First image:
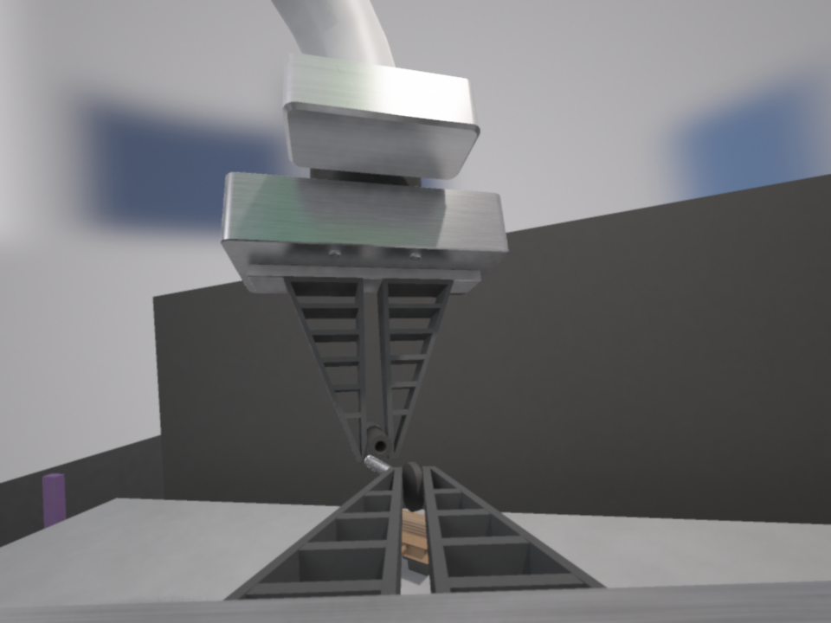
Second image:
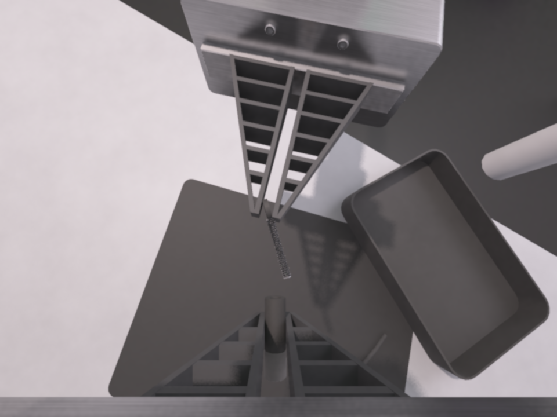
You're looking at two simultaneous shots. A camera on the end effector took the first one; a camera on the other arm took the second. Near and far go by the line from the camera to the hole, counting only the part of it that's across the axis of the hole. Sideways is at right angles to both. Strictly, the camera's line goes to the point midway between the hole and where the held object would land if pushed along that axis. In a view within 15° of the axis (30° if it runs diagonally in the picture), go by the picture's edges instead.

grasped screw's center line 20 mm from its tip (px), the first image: [394, 475]
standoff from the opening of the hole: 0.79 cm
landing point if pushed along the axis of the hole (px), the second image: [287, 296]
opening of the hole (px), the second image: [275, 297]
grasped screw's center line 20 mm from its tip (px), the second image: [274, 234]
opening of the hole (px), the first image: [380, 447]

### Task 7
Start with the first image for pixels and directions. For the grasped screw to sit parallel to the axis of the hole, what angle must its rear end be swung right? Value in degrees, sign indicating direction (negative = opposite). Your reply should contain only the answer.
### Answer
-15

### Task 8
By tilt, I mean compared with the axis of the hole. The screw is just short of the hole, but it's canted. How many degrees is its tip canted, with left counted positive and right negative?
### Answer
+15°
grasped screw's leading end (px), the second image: [287, 277]
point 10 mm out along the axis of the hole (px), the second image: [275, 273]

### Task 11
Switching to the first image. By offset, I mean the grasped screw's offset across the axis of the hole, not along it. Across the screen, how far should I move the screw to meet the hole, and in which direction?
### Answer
6.0 mm to the right

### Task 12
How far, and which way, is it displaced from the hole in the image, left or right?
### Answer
6.0 mm left
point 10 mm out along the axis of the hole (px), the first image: [384, 453]
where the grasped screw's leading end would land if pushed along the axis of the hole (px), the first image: [366, 455]
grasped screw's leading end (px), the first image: [369, 461]
